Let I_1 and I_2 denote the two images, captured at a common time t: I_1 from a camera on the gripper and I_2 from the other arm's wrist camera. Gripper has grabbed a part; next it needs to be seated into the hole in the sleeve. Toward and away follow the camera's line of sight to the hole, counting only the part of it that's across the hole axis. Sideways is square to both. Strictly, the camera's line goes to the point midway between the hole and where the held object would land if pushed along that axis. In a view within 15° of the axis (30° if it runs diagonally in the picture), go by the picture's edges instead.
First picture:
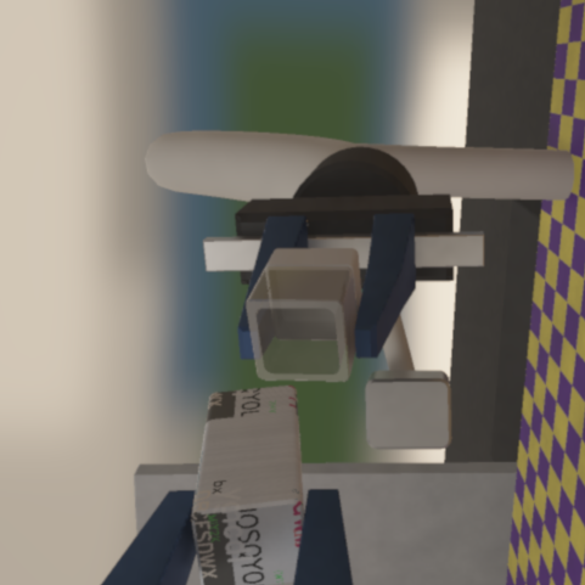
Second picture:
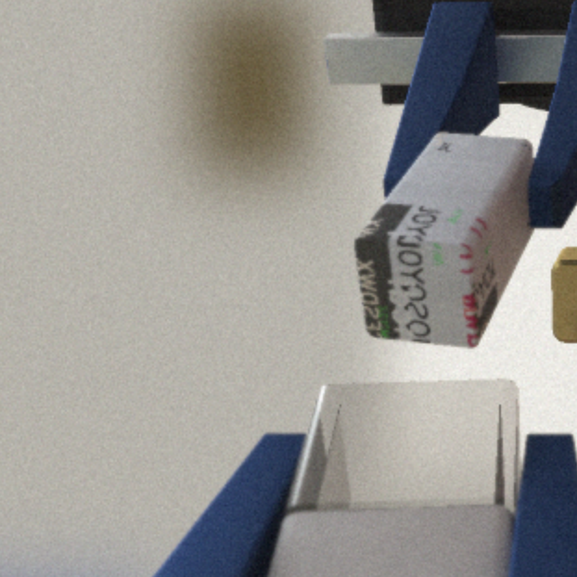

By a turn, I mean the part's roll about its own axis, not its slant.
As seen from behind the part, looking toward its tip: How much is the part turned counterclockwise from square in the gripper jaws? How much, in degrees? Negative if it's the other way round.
+1
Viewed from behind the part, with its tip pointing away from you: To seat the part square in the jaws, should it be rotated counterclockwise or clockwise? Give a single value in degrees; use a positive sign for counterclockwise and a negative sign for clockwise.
-1
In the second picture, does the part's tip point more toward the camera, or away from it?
toward
